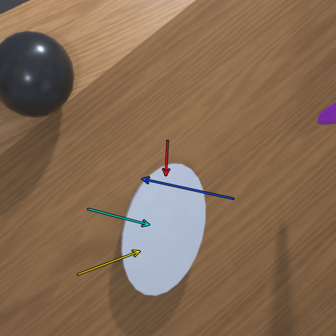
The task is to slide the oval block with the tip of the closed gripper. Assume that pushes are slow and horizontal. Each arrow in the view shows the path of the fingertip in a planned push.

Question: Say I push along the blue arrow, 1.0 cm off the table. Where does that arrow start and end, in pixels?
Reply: From (233, 198) to (142, 178)

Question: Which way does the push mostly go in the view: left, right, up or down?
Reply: left

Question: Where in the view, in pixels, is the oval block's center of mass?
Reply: (161, 227)

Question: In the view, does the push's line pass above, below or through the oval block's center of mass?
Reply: Above it

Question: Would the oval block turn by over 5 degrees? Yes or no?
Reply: Yes
